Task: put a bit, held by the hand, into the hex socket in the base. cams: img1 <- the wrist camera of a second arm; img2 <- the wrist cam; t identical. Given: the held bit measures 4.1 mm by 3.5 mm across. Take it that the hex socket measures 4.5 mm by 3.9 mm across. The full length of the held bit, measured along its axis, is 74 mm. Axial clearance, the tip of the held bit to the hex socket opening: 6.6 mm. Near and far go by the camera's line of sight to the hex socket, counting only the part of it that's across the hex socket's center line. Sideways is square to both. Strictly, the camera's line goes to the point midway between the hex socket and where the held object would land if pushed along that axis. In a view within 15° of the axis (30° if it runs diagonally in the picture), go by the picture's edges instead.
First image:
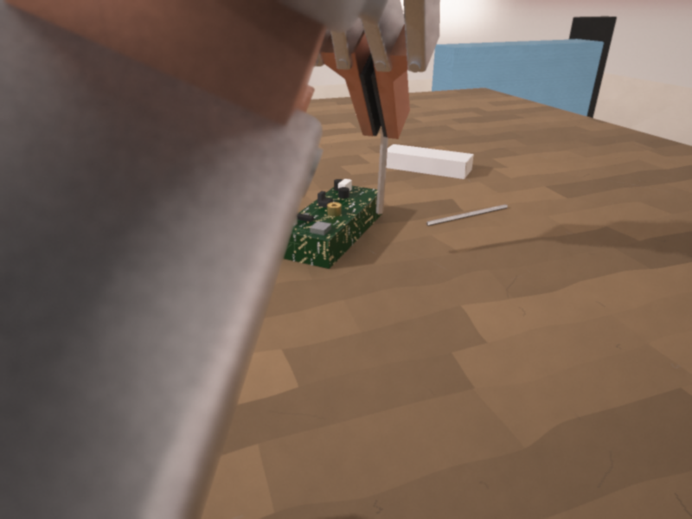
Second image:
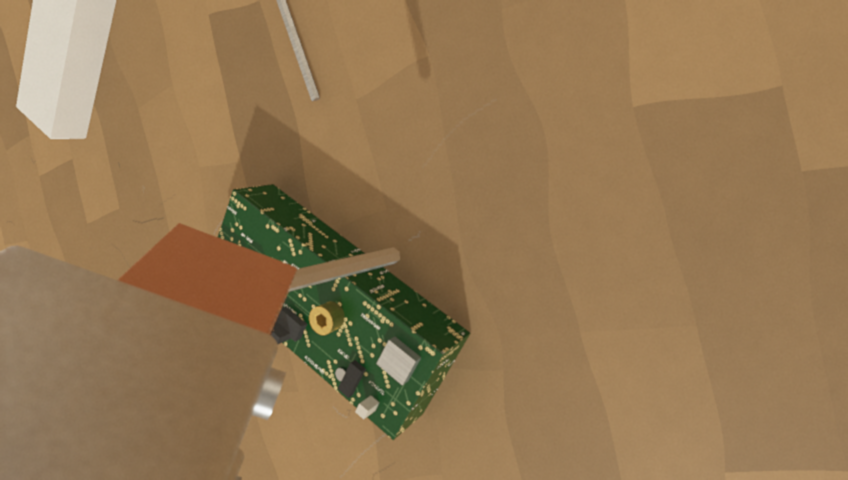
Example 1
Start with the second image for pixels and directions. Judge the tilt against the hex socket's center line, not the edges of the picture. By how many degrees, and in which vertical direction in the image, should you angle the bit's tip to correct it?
4° up
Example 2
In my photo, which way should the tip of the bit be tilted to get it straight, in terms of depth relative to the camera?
Away from the camera
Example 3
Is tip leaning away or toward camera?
toward
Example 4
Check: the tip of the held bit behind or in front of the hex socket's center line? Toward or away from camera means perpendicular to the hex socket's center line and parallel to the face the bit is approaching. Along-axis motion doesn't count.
In front
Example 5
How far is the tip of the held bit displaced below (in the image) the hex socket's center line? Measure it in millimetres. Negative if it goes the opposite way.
-8.6
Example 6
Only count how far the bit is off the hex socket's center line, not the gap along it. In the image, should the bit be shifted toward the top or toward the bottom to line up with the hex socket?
Toward the bottom
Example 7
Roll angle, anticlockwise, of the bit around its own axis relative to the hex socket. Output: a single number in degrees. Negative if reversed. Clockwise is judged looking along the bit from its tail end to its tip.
1
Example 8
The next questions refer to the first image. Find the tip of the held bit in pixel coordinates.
(379, 213)
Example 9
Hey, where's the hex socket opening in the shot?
(334, 205)
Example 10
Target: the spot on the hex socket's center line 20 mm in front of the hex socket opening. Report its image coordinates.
(333, 174)
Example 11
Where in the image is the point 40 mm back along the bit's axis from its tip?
(384, 141)
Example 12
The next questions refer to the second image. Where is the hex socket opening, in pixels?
(320, 320)
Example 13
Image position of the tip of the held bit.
(394, 255)
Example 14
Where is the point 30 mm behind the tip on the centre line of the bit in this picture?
(308, 276)
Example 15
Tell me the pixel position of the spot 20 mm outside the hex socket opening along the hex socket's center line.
(272, 343)
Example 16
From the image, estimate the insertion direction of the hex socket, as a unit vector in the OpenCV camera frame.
[0.49, -0.17, 0.86]
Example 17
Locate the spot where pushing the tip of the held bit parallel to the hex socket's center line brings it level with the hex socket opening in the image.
(408, 250)
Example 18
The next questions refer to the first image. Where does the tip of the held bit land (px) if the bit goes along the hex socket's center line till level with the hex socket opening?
(379, 223)
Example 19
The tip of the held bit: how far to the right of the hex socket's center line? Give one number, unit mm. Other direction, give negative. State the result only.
26.9
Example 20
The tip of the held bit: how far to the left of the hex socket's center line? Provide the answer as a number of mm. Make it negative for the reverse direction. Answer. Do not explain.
-26.9
